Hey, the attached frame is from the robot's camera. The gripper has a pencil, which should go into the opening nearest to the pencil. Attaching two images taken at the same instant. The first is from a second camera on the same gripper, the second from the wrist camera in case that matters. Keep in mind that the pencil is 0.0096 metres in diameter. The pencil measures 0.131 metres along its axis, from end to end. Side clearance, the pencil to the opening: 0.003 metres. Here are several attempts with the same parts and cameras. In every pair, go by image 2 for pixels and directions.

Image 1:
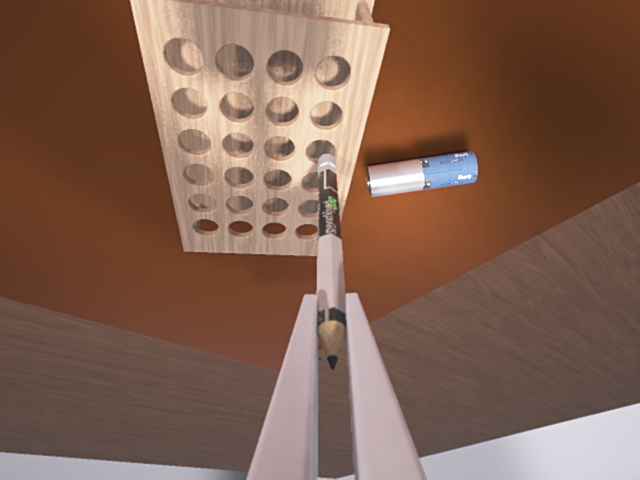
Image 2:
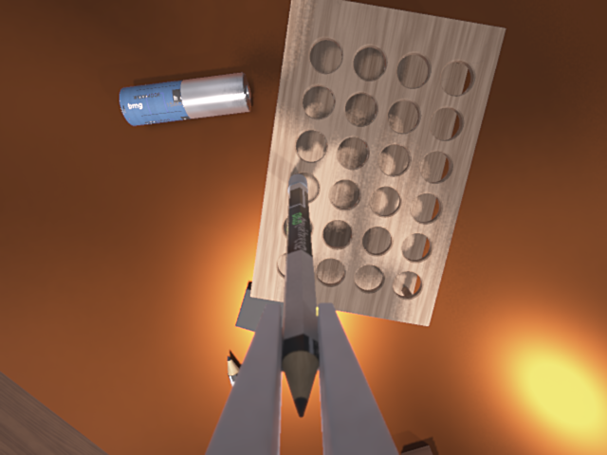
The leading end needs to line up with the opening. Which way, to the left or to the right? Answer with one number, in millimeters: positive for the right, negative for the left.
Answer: 3.1
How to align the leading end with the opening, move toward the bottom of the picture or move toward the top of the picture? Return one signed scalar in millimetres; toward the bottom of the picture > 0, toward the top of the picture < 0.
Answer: 3.1
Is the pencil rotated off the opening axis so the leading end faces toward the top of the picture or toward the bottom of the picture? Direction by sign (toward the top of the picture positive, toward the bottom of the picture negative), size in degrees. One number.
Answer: 15.4
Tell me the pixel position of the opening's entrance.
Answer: [304, 187]
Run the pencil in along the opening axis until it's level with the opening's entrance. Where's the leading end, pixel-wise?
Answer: [298, 181]

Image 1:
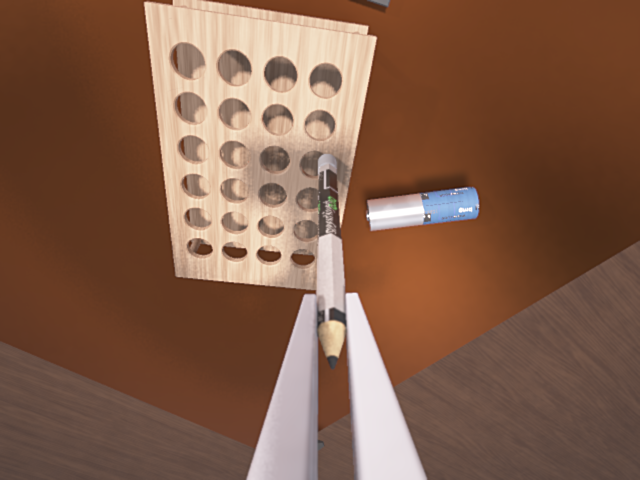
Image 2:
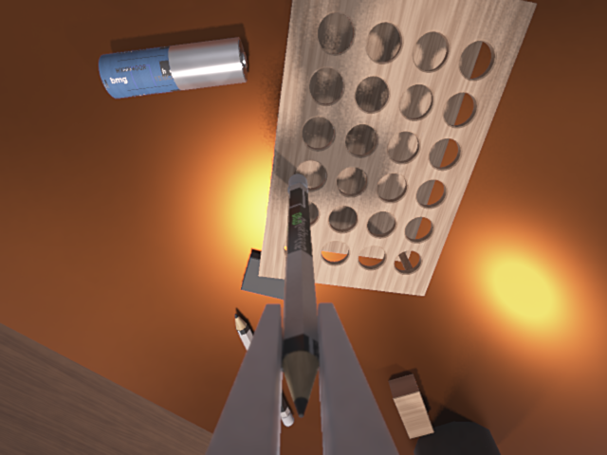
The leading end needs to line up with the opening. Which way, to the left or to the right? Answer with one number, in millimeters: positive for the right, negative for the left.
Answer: 6.7
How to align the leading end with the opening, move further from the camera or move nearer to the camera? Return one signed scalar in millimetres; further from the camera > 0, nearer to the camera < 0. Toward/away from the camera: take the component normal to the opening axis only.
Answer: -2.4
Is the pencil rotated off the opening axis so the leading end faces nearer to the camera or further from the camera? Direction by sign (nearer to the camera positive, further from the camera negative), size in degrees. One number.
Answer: 0.0
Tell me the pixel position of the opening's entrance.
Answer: [310, 176]
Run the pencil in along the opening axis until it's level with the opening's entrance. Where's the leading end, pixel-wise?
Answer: [297, 181]
